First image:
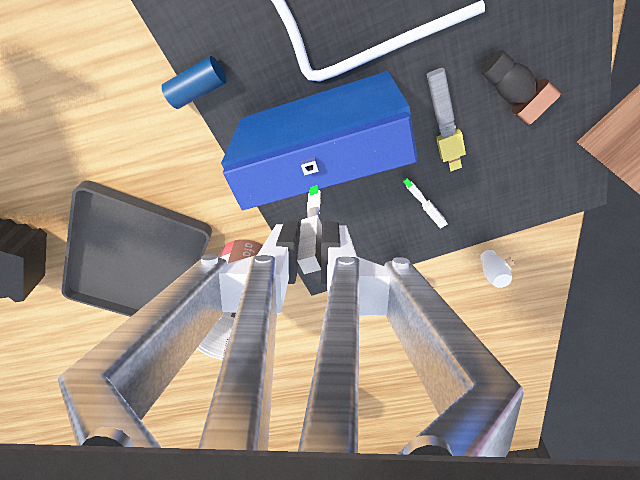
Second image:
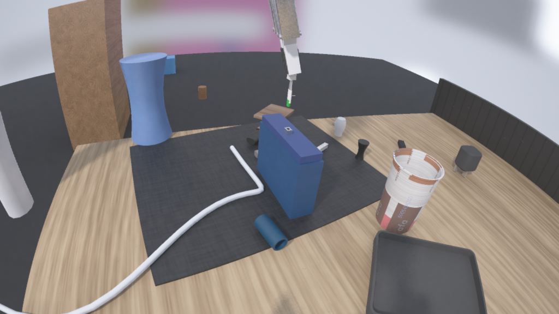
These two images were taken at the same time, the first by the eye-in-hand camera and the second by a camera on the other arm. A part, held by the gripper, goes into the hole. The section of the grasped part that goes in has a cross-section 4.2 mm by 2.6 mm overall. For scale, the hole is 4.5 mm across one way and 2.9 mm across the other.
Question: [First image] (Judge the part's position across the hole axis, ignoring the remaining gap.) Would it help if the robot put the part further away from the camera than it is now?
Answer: Yes

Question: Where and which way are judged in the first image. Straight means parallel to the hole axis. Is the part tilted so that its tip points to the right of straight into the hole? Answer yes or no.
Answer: yes

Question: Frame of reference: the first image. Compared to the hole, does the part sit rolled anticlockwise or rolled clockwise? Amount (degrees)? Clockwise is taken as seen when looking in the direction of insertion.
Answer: Can't tell exactly from this view: somewhere between 5.0° clockwise and 27.0° anticlockwise. I'd look again from closer, or from another side.
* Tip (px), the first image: (314, 188)
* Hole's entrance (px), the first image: (309, 168)
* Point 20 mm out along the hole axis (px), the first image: (309, 186)
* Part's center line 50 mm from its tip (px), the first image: (310, 254)
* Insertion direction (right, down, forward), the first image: [-0.01, -0.61, 0.80]
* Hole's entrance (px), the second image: (288, 128)
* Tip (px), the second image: (288, 106)
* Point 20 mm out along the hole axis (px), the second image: (290, 112)
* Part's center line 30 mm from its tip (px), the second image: (291, 79)
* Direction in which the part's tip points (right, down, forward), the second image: [-0.08, 0.82, 0.56]
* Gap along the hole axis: 26 mm
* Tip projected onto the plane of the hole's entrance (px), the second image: (285, 127)
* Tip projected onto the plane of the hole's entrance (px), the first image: (315, 164)
